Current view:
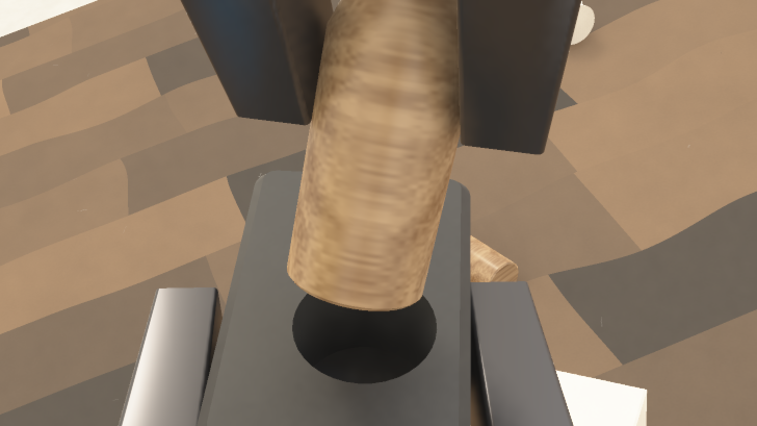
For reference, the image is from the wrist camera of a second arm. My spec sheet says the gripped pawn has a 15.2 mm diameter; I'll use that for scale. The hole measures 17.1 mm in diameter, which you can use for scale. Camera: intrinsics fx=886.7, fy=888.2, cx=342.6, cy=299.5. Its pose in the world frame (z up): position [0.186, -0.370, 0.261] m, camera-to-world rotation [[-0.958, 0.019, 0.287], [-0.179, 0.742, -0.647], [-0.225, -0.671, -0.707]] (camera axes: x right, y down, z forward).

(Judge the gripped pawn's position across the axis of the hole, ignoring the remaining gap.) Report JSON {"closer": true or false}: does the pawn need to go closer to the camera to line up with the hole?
{"closer": false}
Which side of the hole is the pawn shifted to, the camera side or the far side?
The camera side, 1 mm.
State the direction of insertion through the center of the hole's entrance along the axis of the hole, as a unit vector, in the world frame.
[0.21, 0.00, -0.98]
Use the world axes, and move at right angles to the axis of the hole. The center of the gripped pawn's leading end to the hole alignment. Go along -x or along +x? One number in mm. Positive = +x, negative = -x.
-1
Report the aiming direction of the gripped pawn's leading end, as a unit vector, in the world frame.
[0.30, 0.44, -0.85]
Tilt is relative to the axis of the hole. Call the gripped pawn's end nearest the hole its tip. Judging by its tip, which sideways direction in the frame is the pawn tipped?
Left
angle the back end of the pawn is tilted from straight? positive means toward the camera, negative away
-25°
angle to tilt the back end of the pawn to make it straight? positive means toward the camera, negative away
+25°
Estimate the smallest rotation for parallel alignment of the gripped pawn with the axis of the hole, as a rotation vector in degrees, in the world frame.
[-26, 7, -6]
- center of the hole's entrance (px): (364, 324)
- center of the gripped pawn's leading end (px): (354, 282)
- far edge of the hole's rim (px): (364, 272)
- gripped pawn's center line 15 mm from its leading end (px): (380, 150)
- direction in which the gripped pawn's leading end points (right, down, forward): [-0.18, 0.90, 0.40]
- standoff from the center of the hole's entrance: 9 mm
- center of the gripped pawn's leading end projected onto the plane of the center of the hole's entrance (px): (354, 332)
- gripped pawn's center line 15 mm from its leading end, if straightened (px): (353, 178)
